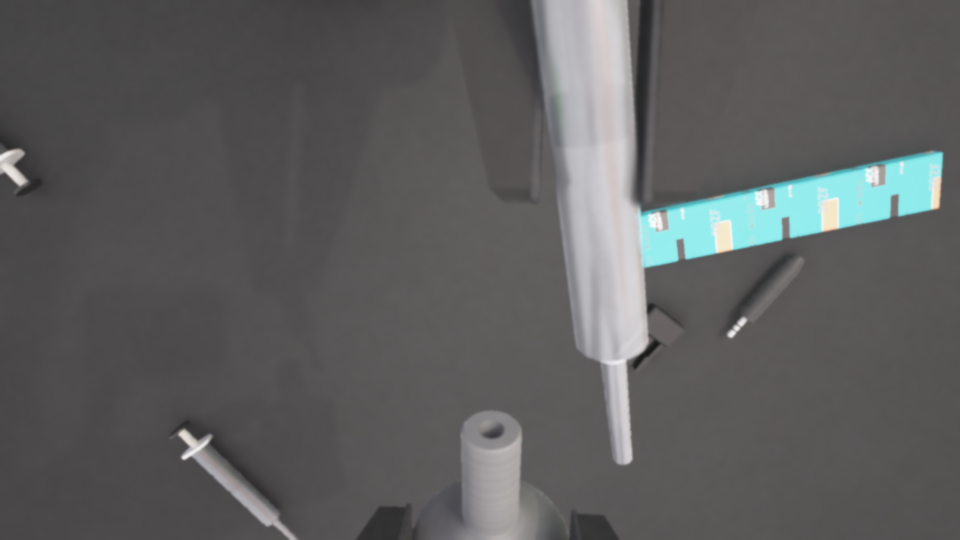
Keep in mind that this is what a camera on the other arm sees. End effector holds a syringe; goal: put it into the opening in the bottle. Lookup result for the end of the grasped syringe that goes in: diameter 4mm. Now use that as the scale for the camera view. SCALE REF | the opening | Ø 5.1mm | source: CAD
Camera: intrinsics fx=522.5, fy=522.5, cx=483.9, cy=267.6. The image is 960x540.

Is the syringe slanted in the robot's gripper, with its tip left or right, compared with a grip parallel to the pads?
Right
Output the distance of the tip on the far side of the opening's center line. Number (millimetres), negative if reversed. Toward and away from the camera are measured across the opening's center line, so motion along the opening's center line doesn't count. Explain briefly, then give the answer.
Tip at [622, 457], opening at [491, 429]
Gap along the axis ≈ 1.8 mm
Pushed straight in, it lands at [621, 465]
Its miss has a component of 19.6 px towards the camera
Scale that way ≈ 3.91 px/mm
Offset = 19.6 / 3.91 = 5.0 mm
=> -5.0
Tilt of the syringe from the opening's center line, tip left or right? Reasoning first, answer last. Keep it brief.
Tip at [622, 457]
50 mm back along its center line: [595, 180]
If it were straight, that would be at [664, 175]
The difference has a component of 68.5 px left
At about 7.61 px/mm, that's 68.5 / 7.61 = 9.0 mm
Its tail end leans asin(9.0 / 50) = 10° that way, so its tip points right
=> Right
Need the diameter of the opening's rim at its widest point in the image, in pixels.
27
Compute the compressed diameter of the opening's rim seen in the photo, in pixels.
18
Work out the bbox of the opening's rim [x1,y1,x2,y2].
[478, 420, 504, 438]
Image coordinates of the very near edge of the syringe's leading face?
[623, 464]
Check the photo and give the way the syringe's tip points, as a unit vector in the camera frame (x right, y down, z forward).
[0.18, 0.90, 0.40]
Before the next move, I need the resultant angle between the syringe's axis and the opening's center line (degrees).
10
